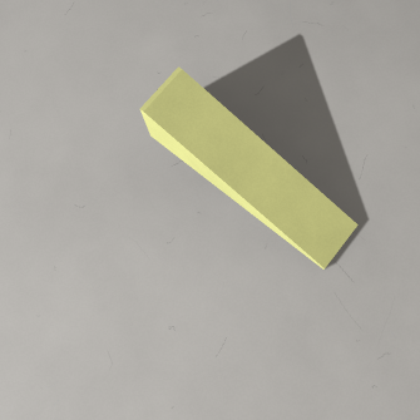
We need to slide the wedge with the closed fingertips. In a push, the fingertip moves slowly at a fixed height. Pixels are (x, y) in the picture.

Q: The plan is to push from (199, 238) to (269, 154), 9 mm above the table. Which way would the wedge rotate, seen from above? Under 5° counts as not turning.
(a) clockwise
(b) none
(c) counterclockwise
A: c
